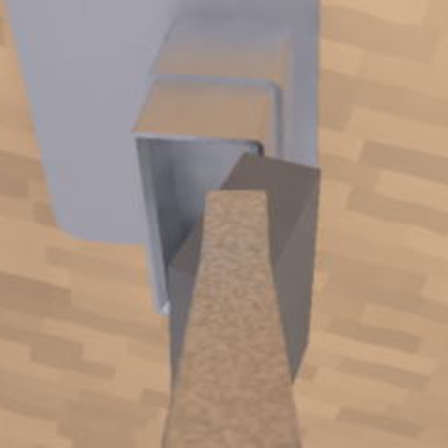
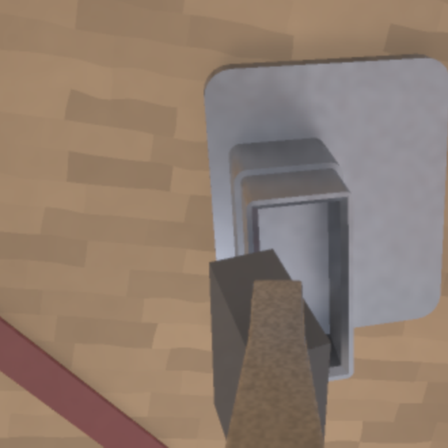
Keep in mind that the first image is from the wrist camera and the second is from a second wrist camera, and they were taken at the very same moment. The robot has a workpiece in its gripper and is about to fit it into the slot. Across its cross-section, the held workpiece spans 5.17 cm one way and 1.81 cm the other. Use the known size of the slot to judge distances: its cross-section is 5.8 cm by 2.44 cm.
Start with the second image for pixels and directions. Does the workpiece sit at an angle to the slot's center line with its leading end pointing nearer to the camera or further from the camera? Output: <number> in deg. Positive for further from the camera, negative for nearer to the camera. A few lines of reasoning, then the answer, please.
Leading end at (242, 329)
10 mm back along its center line: (252, 353)
If it were straight, that would be at (245, 351)
The difference has a component of 5.0 px further from the camera
At about 3.07 px/mm, that's 5.0 / 3.07 = 1.6 mm
Its back end leans asin(1.6 / 10) = 9° that way, so its leading end points nearer to the camera
=> -9
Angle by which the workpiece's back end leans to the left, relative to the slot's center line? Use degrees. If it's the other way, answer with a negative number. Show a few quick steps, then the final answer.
Leading end at (242, 329)
10 mm back along its center line: (252, 353)
If it were straight, that would be at (245, 351)
The difference has a component of 6.7 px to the right
At about 3.71 px/mm, that's 6.7 / 3.71 = 1.8 mm
Its back end leans asin(1.8 / 10) = 10° that way, so its leading end points to the left
=> -10
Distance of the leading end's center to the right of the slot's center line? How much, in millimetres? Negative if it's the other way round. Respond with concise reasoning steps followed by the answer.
Leading end at (242, 329), slot at (303, 295)
Gap along the axis ≈ 6.3 mm
Pushed straight in, it lands at (240, 316)
Its miss has a component of 66.2 px to the left
Scale that way ≈ 3.35 px/mm
Offset = 66.2 / 3.35 = 19.8 mm
=> -19.8
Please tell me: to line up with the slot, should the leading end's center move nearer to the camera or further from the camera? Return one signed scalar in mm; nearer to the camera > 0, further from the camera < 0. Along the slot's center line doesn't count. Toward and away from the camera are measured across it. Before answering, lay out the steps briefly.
The second image: leading end at (242, 329), slot at (303, 295)
The first image: leading end at (278, 250), slot at (204, 236)
Let g be the gap along the axis, d the offset away from the second image's camera, and s the offset to the right in the second image
s ≈ -19.8 mm
In the second image it looks 3.0 mm out along the axis: 0.55 g + 0.83 d + 0.08 s = 3.0
In the first image it looks -0.9 mm out along the axis: 0.76 g - 0.6 d + 0.25 s = -0.9
Solving: g = 6.4 mm, d = 1.3 mm
=> 1.3
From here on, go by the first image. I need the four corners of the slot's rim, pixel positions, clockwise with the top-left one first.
(144, 144), (249, 151), (255, 315), (166, 307)
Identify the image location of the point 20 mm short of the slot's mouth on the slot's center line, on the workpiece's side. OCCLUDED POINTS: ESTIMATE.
(186, 305)
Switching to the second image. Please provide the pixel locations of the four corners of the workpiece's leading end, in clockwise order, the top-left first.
(208, 262), (272, 248), (270, 386), (214, 404)
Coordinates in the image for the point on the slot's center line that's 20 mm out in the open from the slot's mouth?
(316, 335)
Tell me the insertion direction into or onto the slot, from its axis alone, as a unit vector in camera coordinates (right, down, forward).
[-0.20, -0.27, 0.94]
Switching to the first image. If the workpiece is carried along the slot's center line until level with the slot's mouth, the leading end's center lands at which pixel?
(281, 230)
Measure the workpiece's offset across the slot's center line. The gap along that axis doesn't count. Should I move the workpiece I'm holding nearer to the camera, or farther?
I should move it farther.
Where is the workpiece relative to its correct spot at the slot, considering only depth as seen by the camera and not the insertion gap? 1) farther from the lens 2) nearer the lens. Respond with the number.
2
